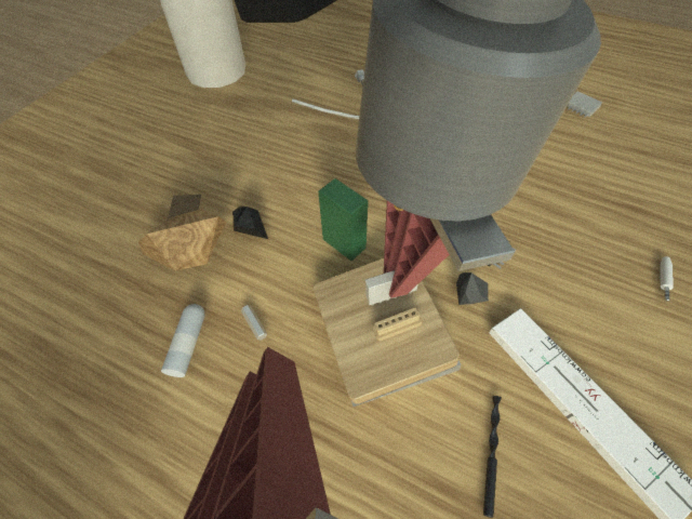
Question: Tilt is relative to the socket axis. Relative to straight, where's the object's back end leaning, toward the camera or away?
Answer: It's leaning toward the camera.
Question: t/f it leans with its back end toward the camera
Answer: true
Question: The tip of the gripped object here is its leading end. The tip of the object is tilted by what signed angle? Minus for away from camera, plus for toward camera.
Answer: -4.9°
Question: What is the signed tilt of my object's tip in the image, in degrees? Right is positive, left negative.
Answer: -4.8°
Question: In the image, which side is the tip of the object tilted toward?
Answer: Left
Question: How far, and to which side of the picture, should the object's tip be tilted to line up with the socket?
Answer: 4.8° to the right
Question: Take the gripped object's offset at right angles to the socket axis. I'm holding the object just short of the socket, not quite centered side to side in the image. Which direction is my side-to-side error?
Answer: Leftward.
